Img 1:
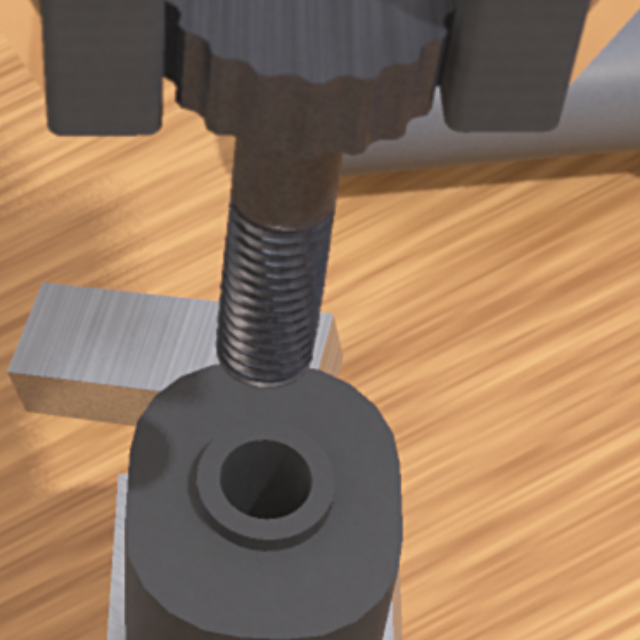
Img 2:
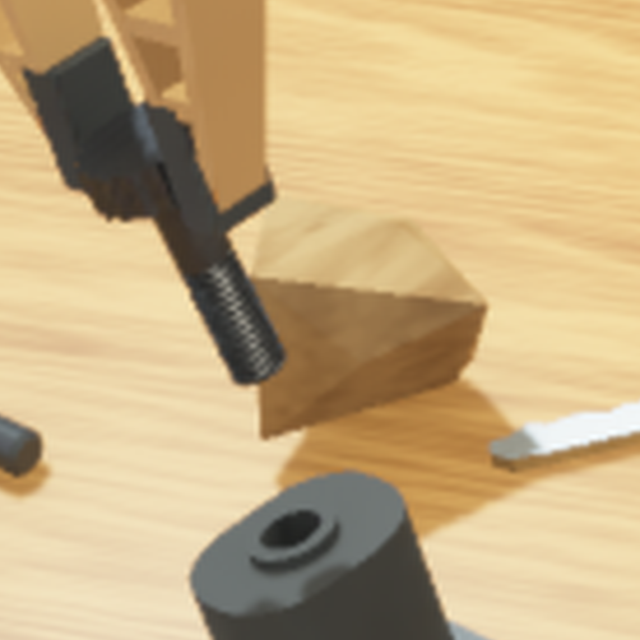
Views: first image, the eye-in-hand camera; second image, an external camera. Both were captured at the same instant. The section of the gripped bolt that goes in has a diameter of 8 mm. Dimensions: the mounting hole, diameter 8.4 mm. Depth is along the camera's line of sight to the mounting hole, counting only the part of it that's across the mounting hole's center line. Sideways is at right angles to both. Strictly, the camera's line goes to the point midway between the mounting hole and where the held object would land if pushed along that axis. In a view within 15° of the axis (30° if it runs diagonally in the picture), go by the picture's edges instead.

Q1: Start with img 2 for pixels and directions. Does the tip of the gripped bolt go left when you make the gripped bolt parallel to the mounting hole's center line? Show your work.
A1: Tip at (259, 368)
30 mm back along its center line: (168, 181)
If it were straight, that would be at (185, 172)
The difference has a component of 19.8 px left
At about 8.12 px/mm, that's 19.8 / 8.12 = 2.4 mm
Its rear end leans asin(2.4 / 30) = 5° that way, so its tip points right
Final answer: Yes

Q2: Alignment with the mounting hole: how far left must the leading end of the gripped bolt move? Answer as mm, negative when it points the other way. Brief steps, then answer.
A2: Tip at (259, 368), mounting hole at (290, 530)
Gap along the axis ≈ 24.1 mm
Pushed straight in, it lands at (316, 519)
Its miss has a component of 27.8 px right
Scale that way ≈ 7.8 px/mm
Offset = 27.8 / 7.8 = 3.6 mm
Final answer: 3.6

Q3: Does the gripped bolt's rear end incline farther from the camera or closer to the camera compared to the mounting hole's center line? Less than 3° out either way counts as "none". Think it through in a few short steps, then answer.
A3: Tip at (259, 368)
30 mm back along its center line: (168, 181)
If it were straight, that would be at (185, 172)
The difference has a component of 1.2 px closer to the camera
At about 3.38 px/mm, that's 1.2 / 3.38 = 0.4 mm
Its rear end leans asin(0.4 / 30) = 1° that way, so its tip points farther from the camera
Final answer: none

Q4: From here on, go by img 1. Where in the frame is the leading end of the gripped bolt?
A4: (264, 352)

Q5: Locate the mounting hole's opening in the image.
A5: (265, 478)

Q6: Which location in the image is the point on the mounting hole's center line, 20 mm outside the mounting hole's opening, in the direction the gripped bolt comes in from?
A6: (279, 350)

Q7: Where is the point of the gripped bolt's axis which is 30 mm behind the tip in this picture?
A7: (299, 68)

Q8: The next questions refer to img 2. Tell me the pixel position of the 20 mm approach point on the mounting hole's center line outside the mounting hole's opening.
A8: (243, 405)

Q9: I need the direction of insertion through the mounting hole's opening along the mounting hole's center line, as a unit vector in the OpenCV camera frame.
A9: [0.25, 0.90, 0.35]

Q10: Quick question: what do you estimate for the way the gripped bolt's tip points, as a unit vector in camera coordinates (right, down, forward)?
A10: [0.32, 0.87, 0.38]

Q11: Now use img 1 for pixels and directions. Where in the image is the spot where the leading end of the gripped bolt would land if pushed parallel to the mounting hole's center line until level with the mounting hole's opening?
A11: (248, 509)

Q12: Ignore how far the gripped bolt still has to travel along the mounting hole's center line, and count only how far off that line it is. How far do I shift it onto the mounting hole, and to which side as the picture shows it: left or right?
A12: 1.2 mm to the right

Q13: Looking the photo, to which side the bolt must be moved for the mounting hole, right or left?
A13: Right

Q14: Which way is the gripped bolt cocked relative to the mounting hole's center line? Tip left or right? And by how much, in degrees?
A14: Left, 1°

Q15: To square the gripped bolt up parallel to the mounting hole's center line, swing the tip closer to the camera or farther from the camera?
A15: Farther

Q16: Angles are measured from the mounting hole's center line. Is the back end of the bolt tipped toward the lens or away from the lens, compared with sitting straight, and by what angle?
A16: Away from the lens, 5°

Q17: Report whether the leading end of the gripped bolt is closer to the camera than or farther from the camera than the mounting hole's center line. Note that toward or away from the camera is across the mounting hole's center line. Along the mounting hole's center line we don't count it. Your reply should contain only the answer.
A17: Closer
